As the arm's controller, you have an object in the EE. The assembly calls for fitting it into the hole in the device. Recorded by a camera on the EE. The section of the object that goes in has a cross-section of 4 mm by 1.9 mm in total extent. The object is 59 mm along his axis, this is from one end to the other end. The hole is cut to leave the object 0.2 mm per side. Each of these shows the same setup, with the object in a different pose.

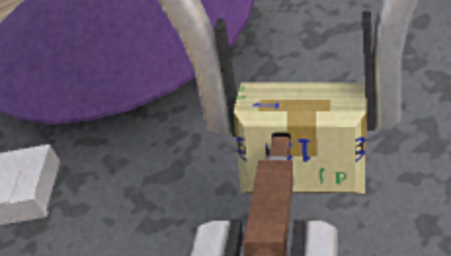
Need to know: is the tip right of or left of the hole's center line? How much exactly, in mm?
0 mm
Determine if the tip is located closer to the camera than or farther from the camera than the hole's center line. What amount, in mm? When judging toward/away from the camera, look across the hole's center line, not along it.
0 mm
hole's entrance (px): (281, 136)
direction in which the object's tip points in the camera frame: [0.03, -0.54, 0.84]
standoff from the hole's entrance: 2 mm

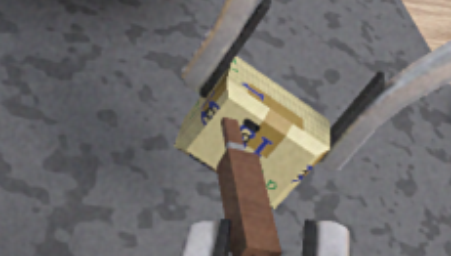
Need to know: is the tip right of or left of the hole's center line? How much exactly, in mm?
left, 5 mm
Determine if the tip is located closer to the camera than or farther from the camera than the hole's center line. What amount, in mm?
closer, 5 mm
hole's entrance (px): (251, 125)
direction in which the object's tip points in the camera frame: [-0.22, -0.67, 0.71]
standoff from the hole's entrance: 8 mm
